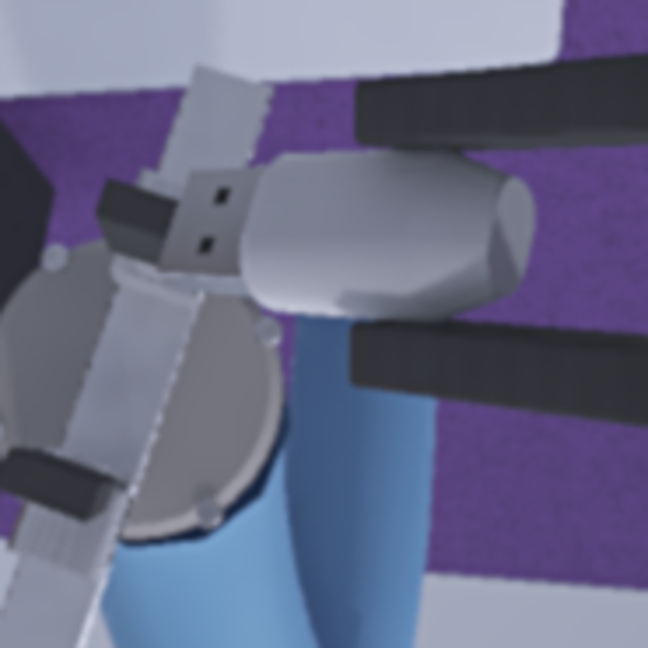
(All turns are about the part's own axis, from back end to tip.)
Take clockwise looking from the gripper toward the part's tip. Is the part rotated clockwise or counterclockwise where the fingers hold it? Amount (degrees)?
clockwise, 24.7 deg
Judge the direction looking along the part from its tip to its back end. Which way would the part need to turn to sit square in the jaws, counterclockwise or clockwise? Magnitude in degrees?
clockwise, 24.7 deg
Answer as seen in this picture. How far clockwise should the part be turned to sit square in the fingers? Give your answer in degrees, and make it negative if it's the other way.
-24.7
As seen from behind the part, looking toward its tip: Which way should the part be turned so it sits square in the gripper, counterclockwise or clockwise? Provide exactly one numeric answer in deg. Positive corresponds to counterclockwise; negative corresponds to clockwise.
24.7
